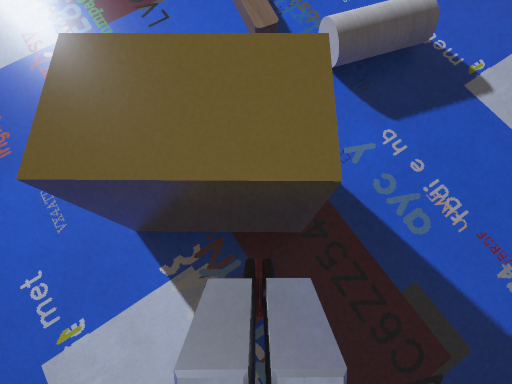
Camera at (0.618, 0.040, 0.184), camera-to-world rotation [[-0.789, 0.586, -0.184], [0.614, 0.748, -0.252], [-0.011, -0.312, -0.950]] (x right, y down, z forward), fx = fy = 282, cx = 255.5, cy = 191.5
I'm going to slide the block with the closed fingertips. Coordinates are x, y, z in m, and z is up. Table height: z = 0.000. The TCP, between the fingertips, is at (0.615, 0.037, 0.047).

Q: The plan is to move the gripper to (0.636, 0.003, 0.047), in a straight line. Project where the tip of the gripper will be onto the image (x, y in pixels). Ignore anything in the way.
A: (180, 246)

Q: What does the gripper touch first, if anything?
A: Nothing

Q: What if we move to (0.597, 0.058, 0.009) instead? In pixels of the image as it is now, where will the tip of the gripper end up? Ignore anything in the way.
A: (306, 288)

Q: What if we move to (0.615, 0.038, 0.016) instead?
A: (260, 279)

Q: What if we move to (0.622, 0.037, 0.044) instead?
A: (247, 284)

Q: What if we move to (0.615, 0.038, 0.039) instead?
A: (260, 278)
